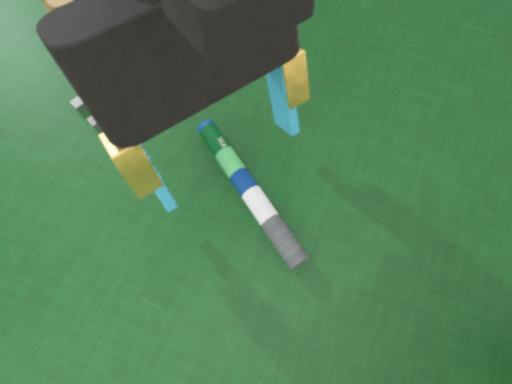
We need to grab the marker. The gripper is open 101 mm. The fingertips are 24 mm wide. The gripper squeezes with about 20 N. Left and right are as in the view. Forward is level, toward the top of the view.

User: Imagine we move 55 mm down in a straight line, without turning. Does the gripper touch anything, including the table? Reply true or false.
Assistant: true
